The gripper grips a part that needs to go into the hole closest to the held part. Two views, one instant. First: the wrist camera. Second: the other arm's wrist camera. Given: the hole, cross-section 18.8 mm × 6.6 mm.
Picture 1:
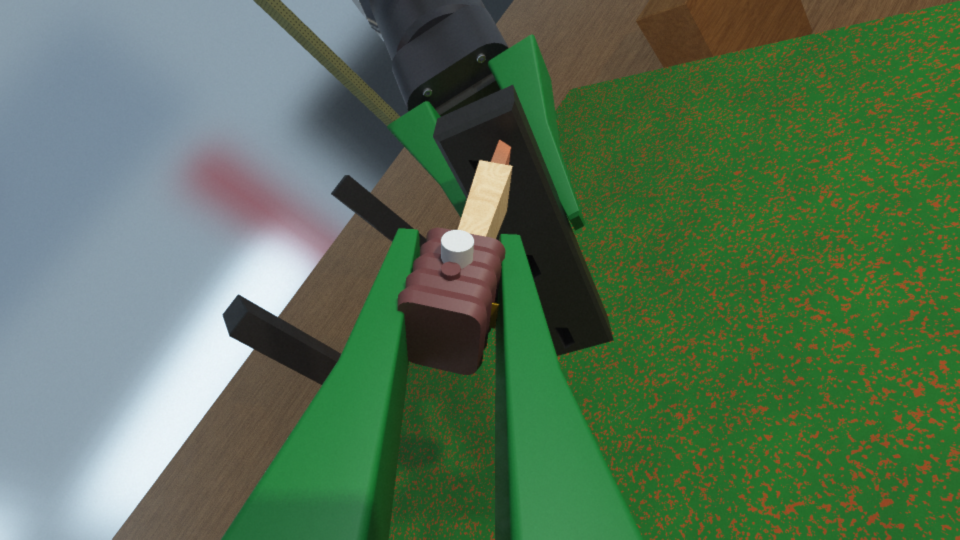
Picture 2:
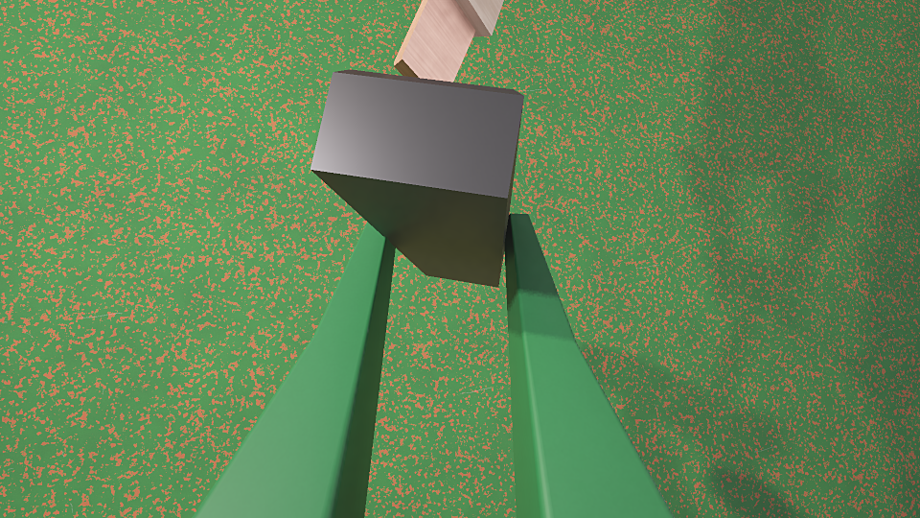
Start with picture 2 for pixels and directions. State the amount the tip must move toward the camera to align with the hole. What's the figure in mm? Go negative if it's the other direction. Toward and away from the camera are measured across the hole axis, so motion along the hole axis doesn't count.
-5.0
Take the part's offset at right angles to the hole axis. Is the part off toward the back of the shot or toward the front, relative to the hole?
Toward the front
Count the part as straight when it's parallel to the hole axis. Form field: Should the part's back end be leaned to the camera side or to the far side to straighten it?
The back end should be leaned 2° to the far side.
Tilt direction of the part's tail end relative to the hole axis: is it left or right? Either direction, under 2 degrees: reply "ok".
Right
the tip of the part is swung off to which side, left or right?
left
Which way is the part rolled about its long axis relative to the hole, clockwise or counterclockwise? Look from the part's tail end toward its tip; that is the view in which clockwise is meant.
Clockwise
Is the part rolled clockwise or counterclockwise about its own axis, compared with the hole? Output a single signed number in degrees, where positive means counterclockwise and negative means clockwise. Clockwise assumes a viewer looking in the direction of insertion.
-29
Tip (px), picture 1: (503, 158)
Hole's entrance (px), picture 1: (485, 176)
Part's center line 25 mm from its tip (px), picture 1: (490, 195)
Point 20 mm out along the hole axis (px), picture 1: (484, 201)
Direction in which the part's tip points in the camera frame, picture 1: [0.22, -0.68, 0.70]
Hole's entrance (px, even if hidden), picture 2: (464, 132)
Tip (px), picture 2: (415, 82)
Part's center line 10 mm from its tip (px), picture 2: (433, 42)
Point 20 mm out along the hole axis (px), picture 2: (479, 53)
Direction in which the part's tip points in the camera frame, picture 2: [-0.38, 0.92, -0.13]
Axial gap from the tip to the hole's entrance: 6.7 mm
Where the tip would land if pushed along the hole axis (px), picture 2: (410, 110)
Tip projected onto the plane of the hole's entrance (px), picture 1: (503, 150)
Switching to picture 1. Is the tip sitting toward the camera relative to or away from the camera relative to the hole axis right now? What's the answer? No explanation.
Toward
